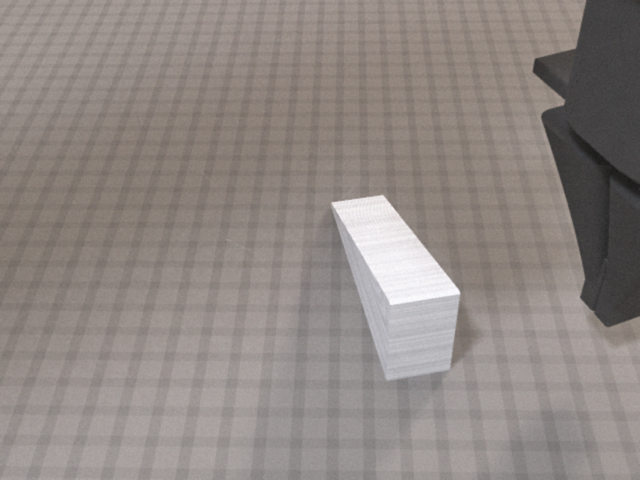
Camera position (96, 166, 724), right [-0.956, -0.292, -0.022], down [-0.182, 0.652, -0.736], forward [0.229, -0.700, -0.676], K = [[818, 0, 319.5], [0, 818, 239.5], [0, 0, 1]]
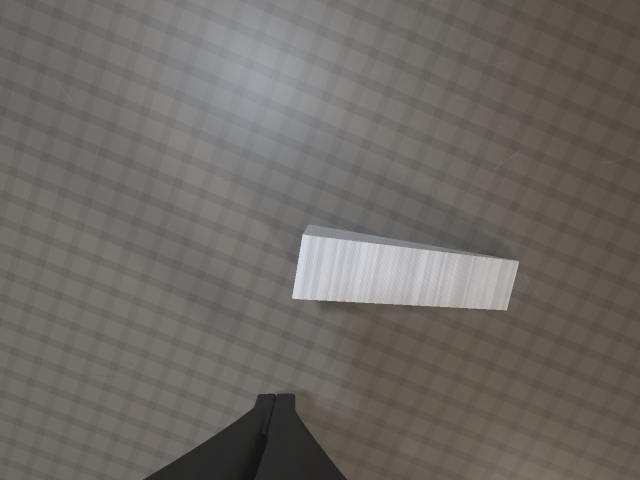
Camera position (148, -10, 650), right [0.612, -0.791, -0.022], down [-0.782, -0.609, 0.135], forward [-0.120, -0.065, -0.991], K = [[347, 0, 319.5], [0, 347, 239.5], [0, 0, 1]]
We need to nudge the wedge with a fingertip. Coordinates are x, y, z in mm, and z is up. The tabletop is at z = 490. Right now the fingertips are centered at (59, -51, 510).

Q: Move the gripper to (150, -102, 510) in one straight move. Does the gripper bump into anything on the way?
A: No

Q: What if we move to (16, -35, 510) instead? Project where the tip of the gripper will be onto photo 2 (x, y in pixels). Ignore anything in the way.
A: (191, 459)

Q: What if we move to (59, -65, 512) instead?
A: (302, 433)

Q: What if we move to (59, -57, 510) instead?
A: (287, 419)
